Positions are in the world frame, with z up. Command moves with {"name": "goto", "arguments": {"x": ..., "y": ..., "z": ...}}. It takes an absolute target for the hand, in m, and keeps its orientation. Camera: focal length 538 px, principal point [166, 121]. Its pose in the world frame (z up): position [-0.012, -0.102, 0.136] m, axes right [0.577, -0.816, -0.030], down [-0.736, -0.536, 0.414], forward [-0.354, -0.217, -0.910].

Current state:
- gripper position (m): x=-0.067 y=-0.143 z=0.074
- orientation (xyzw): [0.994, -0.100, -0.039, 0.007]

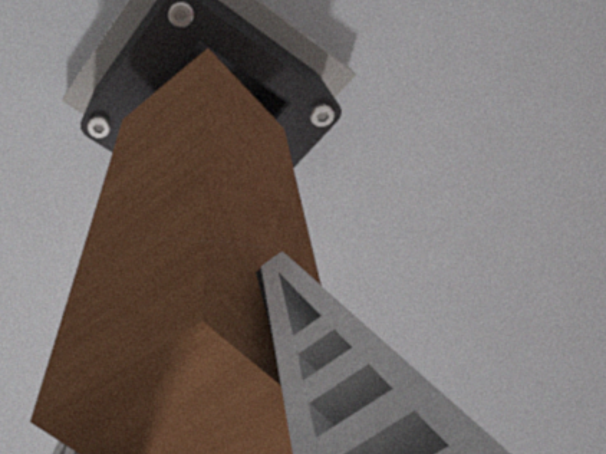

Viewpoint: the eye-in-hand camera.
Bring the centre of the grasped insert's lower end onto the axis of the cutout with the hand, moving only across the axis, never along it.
{"name": "goto", "arguments": {"x": -0.067, "y": -0.146, "z": 0.074}}
